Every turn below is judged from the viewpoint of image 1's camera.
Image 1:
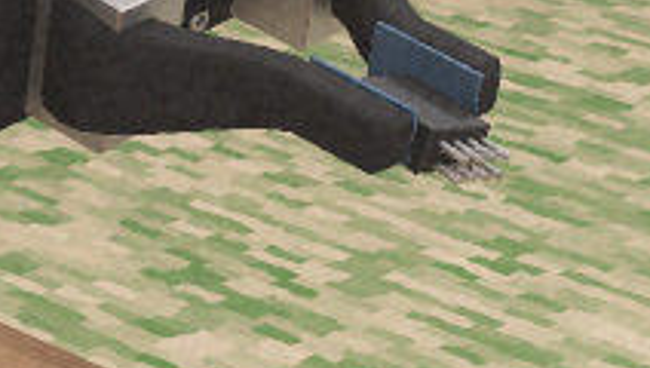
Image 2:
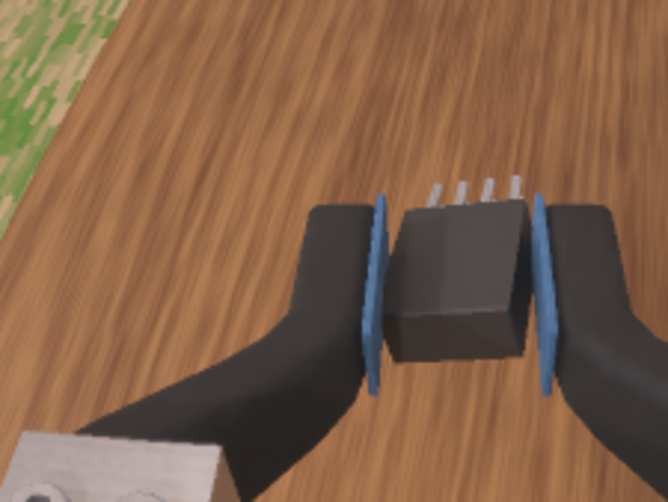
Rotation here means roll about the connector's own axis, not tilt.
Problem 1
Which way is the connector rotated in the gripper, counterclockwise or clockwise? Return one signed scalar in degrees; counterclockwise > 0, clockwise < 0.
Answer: -14
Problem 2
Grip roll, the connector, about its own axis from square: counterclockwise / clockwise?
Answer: Clockwise
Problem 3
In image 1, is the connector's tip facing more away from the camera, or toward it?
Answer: Toward
